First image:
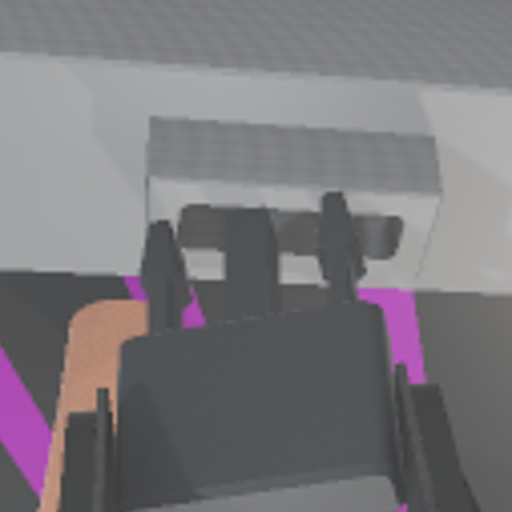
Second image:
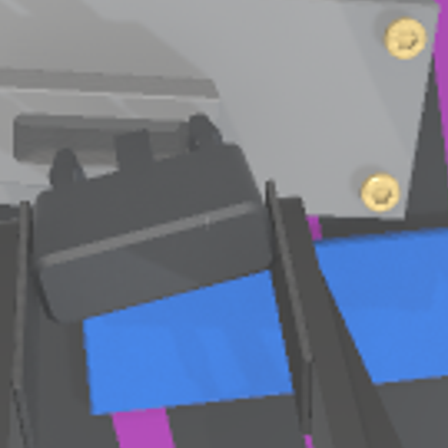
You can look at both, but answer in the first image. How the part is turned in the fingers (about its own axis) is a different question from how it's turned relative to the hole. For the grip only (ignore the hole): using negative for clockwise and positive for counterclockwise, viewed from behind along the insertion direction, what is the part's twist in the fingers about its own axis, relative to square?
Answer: 10°
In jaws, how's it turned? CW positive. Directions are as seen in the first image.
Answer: -10°
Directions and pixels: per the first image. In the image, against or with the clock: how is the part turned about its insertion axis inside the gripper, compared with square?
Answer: against the clock
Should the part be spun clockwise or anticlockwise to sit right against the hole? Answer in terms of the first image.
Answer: clockwise
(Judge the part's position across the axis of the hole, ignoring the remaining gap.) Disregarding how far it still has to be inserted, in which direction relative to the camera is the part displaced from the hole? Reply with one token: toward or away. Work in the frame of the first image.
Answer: toward
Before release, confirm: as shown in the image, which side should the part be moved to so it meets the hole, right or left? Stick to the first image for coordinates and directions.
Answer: Right
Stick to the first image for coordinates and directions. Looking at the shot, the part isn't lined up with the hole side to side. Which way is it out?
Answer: Left
